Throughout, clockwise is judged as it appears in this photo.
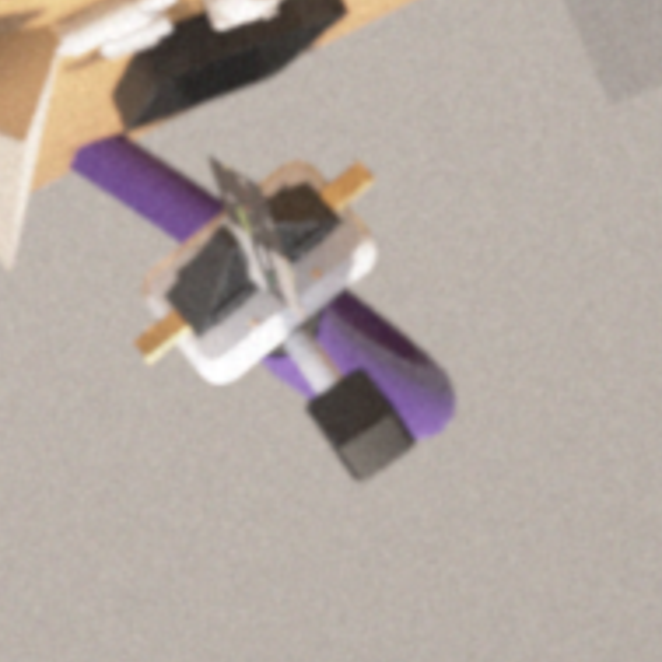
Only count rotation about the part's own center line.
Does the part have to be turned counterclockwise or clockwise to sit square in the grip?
counterclockwise

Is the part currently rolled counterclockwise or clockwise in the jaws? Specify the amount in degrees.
clockwise, 18 deg

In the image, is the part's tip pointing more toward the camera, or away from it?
toward
